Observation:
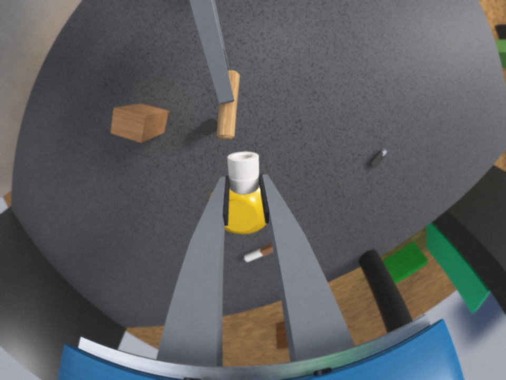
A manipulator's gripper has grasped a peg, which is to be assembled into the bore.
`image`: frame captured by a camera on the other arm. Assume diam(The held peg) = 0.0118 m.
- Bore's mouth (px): (242, 155)
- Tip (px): (225, 138)
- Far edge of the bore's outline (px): (242, 153)
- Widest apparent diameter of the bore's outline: 18 px
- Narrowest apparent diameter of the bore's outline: 5 px
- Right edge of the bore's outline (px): (252, 155)
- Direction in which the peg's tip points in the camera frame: [-0.07, 0.99, 0.12]
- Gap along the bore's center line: 11.6 mm
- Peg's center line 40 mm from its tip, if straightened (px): (221, 78)
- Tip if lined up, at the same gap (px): (242, 138)
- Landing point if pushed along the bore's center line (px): (226, 155)
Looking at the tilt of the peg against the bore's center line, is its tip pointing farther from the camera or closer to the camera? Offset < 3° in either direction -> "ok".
Closer
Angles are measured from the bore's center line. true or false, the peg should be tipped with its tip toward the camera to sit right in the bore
false
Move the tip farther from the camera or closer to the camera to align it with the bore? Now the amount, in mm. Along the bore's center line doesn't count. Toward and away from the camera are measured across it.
Can't tell exactly from this view: somewhere between 11.0 mm closer and 1.0 mm closer. A closer look or another angle would help.
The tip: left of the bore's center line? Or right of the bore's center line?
Left
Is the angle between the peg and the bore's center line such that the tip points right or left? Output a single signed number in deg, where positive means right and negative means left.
-7.5
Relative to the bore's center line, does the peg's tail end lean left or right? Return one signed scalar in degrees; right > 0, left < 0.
7.5
